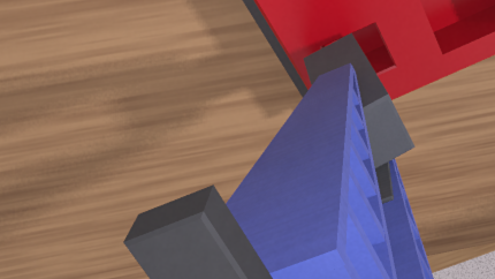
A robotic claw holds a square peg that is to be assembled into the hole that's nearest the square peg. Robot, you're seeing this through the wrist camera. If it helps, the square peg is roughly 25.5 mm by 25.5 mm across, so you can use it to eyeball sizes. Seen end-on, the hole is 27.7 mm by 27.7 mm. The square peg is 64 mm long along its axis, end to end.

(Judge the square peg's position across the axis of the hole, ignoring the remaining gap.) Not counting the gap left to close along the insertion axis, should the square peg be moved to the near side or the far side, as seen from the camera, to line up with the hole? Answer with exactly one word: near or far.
far
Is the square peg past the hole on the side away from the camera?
No
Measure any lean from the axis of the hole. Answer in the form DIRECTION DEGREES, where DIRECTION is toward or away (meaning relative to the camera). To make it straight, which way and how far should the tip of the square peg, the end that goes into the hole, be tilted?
toward 9
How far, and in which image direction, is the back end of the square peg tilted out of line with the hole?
6° to the right
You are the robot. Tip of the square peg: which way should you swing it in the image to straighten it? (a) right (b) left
a
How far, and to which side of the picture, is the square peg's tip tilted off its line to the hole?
6° to the left
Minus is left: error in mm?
-10.9 mm
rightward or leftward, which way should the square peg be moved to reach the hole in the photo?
rightward
